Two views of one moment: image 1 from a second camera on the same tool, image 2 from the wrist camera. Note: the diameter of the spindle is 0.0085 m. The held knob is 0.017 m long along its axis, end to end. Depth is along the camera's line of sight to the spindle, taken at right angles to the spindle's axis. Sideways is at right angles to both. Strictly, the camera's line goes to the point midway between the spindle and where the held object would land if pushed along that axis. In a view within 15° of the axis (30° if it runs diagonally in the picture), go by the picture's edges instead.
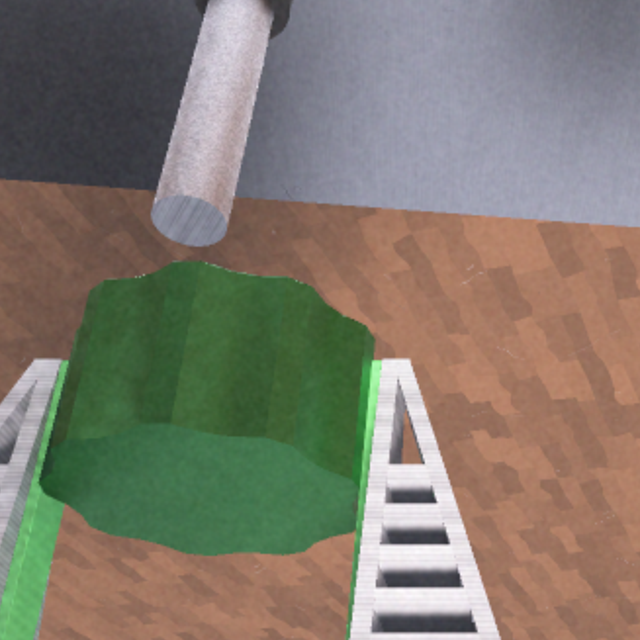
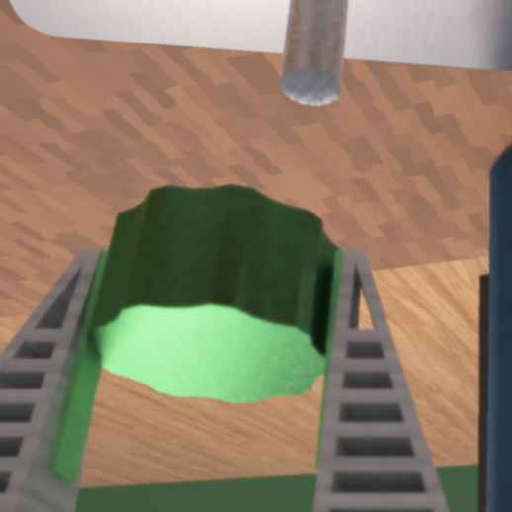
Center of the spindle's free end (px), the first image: [189, 221]
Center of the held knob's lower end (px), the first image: [232, 346]
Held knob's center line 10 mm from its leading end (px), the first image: [217, 434]
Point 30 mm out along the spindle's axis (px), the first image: [135, 440]
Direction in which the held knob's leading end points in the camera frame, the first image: [0.00, -0.87, 0.50]
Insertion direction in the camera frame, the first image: [-0.01, -0.82, 0.58]
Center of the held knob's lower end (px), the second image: [231, 244]
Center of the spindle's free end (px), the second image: [310, 87]
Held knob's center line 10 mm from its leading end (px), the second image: [220, 310]
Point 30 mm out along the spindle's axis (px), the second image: [289, 283]
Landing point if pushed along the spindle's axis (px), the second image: [250, 108]
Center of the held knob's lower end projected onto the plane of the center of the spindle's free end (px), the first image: [263, 189]
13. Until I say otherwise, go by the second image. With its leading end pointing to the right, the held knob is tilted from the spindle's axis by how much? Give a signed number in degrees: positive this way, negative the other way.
+1
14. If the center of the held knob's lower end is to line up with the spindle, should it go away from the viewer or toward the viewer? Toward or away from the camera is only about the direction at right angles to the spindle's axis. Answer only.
Toward
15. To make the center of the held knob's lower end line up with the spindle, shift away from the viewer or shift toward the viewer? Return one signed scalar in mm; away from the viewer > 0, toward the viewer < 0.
-7
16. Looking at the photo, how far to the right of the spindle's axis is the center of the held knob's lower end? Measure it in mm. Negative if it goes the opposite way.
-8
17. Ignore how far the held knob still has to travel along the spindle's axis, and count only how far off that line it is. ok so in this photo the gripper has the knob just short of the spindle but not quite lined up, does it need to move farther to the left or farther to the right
farther to the right
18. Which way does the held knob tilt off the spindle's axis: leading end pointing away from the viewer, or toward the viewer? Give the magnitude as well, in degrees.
Away, 5 deg
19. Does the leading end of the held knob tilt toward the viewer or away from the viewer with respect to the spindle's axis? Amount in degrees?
Away, 5 deg
